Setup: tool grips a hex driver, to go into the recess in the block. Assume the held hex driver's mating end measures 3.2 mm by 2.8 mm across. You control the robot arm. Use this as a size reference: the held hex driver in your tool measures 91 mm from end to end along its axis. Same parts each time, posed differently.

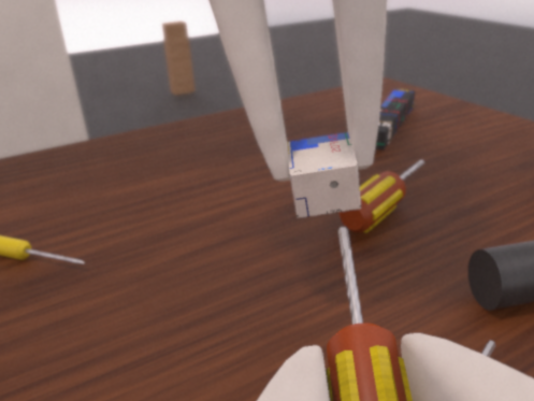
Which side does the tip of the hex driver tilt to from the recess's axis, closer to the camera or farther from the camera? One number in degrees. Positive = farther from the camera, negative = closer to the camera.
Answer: -11
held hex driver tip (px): (342, 229)

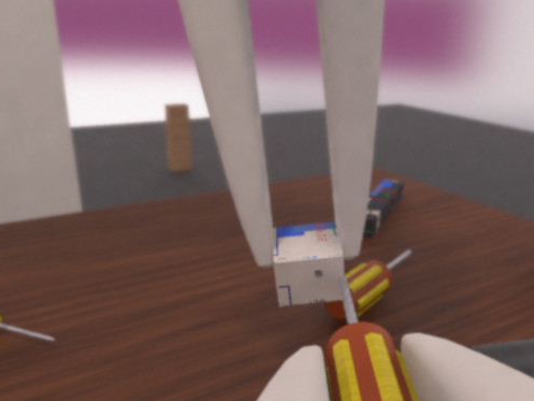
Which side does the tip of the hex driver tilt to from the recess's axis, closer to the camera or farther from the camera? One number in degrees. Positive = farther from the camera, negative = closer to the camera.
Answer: 5
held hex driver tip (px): (342, 279)

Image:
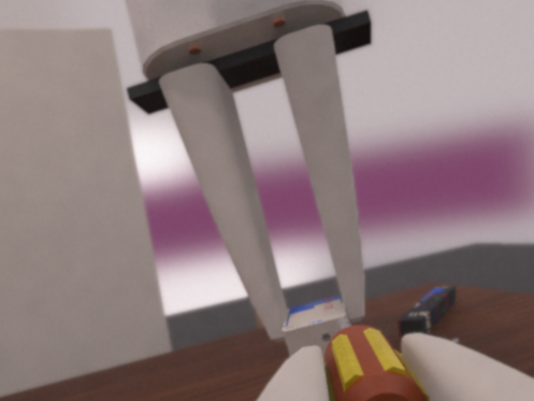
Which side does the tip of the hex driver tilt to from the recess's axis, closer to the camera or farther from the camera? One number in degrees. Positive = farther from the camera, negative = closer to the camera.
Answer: 6
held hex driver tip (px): (341, 320)

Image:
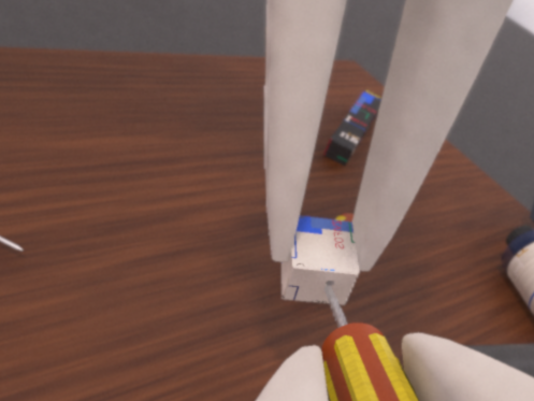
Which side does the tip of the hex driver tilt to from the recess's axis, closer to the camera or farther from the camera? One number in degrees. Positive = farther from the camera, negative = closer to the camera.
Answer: 27
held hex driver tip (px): (328, 288)

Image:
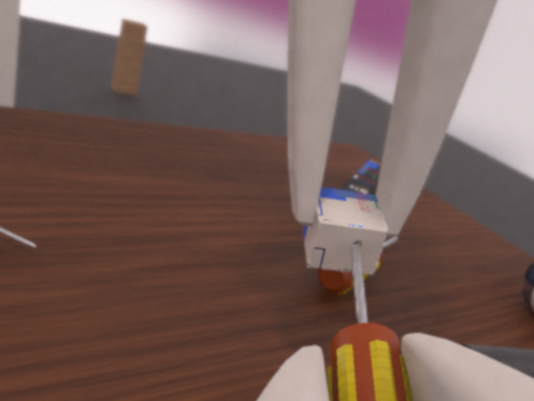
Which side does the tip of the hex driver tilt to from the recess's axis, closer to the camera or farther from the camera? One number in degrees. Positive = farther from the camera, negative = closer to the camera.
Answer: -4
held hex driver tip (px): (354, 247)

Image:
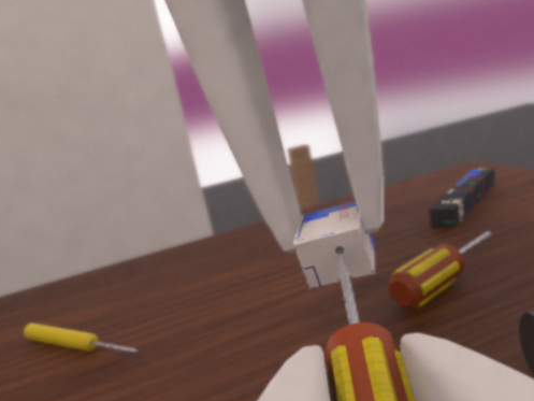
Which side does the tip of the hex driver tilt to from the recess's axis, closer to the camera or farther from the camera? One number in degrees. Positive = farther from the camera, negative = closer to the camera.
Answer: -7
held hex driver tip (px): (340, 258)

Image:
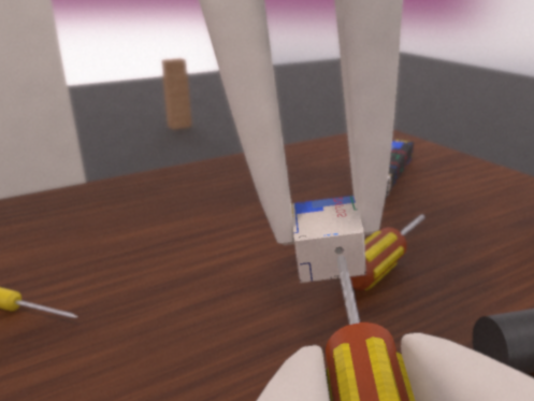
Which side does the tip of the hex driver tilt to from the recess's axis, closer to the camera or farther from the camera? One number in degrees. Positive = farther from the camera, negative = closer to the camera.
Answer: 0
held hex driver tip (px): (340, 258)

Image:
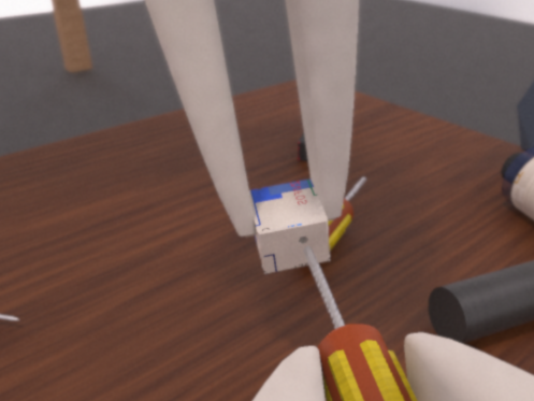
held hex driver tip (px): (307, 249)
